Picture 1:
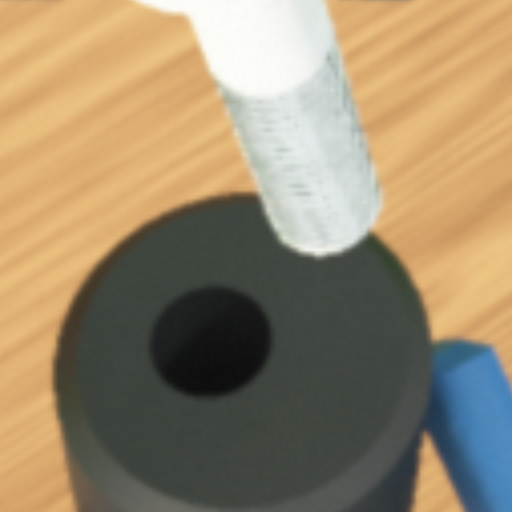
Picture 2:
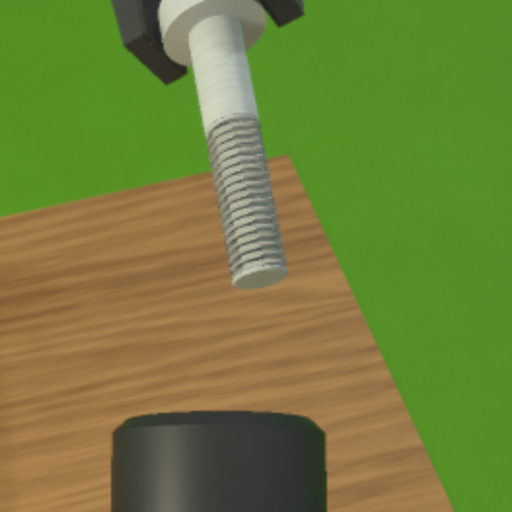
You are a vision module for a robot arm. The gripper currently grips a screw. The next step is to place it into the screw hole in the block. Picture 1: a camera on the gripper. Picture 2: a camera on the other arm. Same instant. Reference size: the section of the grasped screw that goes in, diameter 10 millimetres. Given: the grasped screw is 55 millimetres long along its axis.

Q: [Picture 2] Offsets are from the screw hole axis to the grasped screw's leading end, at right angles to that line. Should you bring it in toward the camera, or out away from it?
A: Out away from it
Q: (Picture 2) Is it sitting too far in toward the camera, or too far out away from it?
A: Too far in toward the camera
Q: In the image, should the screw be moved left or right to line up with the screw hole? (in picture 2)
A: Left
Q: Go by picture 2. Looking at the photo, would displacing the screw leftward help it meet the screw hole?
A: Yes
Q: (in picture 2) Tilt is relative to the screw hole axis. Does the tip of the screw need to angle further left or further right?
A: Further left
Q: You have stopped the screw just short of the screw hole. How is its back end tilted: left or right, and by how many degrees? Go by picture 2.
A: Left, 9.2°
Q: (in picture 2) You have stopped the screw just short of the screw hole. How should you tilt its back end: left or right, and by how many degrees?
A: Right, 9.2°
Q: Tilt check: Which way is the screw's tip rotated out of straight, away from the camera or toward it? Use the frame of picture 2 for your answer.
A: The tip is rotated 3.4° toward the camera.
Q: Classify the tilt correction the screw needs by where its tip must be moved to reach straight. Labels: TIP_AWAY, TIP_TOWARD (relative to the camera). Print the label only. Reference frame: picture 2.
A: TIP_AWAY
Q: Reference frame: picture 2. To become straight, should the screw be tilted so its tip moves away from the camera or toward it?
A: It should be tilted so its tip moves away from the camera.
